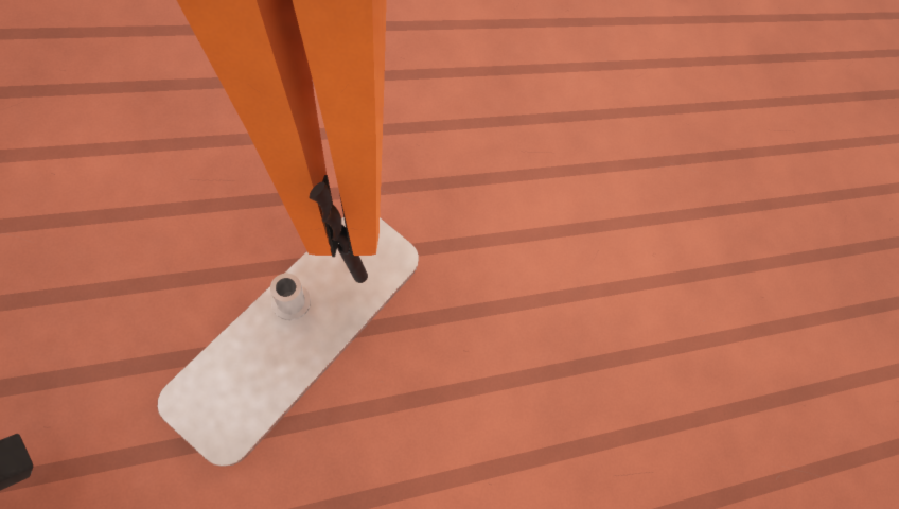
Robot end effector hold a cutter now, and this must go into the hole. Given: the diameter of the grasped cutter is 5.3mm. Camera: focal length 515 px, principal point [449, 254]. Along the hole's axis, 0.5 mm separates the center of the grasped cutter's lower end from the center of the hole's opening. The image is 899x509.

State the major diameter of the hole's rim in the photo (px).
21 px
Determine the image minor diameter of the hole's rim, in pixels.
19 px
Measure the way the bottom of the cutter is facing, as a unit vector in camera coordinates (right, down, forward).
[0.00, 0.36, 0.93]
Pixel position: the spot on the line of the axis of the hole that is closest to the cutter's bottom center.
[285, 286]
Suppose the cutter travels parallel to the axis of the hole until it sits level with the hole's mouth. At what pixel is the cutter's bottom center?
[360, 277]
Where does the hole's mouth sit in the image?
[285, 287]
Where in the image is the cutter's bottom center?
[360, 276]
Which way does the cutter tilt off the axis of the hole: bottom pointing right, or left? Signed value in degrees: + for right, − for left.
10
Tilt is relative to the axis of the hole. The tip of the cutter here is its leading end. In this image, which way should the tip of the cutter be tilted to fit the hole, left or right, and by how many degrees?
Left, 10 degrees
